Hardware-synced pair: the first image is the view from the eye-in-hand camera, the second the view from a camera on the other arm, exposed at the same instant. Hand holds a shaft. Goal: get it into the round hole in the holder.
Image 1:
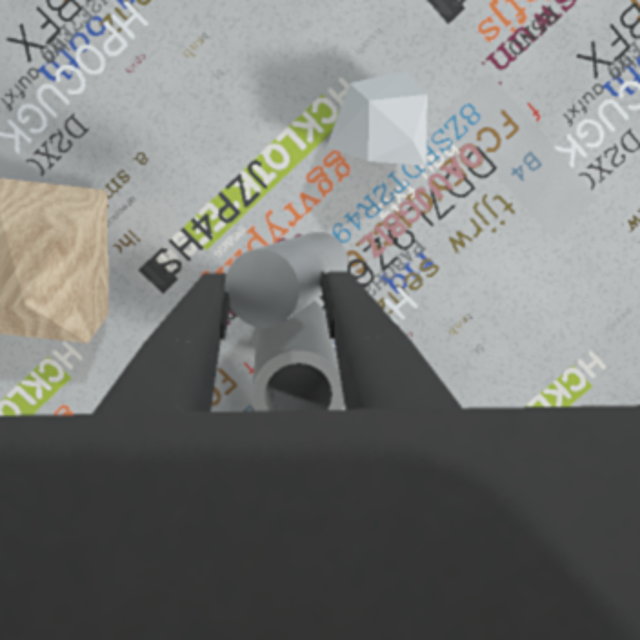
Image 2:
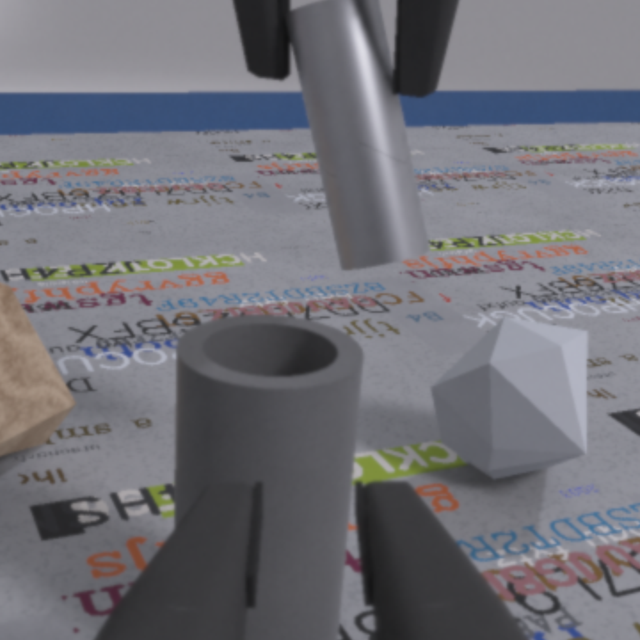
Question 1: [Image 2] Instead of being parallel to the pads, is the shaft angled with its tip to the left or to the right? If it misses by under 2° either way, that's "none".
Right
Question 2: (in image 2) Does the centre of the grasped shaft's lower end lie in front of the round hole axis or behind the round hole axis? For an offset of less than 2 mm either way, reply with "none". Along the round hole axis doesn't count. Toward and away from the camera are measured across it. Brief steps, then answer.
Image 2: tip at (385, 259), round hole at (270, 348)
Image 1: tip at (319, 260), round hole at (298, 395)
Let g be the gap along the axis, d the offset away from image 2's camera, and s the offset to the right in image 2
s ≈ 18.1 mm
In image 2 it looks 17.8 mm out along the axis: 0.92 g + 0.39 d - 0.02 s = 17.8
In image 1 it looks -36.3 mm out along the axis: 0.45 g - 0.87 d - 0.19 s = -36.3
Solving: g = 3.1 mm, d = 39.4 mm
Final answer: Behind
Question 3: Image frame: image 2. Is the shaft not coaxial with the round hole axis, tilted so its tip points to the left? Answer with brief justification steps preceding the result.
Tip at (385, 259)
30 mm back along its center line: (351, 97)
If it were straight, that would be at (401, 95)
The difference has a component of 49.0 px to the left
At about 5.62 px/mm, that's 49.0 / 5.62 = 8.7 mm
Its rear end leans asin(8.7 / 30) = 17° that way, so its tip points to the right
Final answer: No
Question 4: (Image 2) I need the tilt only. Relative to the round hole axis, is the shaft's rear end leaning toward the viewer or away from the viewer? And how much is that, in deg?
12° away
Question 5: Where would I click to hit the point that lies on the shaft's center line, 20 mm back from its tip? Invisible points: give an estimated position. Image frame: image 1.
(298, 270)
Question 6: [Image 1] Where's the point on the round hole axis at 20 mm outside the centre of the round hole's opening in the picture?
(301, 430)
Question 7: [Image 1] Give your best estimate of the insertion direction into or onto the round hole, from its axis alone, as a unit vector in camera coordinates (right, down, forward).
[-0.02, -0.15, 0.99]
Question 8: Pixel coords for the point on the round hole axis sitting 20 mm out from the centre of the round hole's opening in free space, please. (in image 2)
(277, 222)
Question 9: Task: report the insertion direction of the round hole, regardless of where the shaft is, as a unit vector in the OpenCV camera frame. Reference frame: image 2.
[-0.07, 0.92, 0.40]
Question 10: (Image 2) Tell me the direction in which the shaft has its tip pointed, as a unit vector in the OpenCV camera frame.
[0.22, 0.96, 0.19]
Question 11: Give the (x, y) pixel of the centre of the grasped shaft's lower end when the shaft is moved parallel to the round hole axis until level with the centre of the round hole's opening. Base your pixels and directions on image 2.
(384, 274)
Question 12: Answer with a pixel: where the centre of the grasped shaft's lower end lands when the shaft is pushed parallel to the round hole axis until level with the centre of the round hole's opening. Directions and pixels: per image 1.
(318, 258)
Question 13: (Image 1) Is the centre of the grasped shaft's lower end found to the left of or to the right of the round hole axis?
Right
